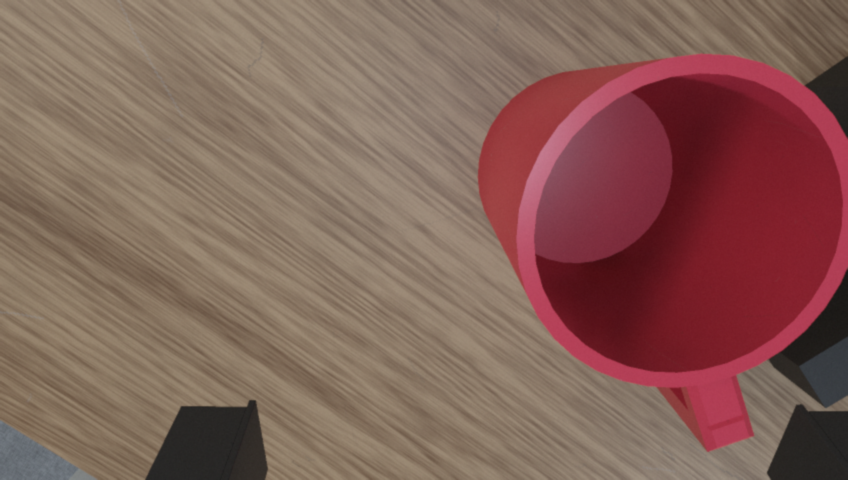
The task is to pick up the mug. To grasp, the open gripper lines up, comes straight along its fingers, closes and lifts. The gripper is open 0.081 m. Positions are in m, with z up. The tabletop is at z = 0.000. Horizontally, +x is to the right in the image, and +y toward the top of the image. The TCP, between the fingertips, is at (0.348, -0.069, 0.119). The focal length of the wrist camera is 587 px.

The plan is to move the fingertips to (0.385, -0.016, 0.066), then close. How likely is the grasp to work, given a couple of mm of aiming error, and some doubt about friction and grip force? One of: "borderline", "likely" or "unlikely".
borderline
